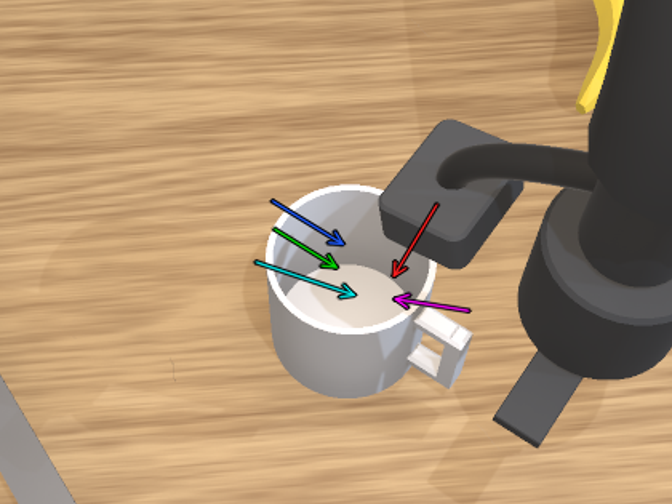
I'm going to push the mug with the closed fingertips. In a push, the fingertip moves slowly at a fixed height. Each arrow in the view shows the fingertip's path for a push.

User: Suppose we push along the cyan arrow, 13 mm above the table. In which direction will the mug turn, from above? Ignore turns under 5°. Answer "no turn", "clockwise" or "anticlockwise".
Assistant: clockwise
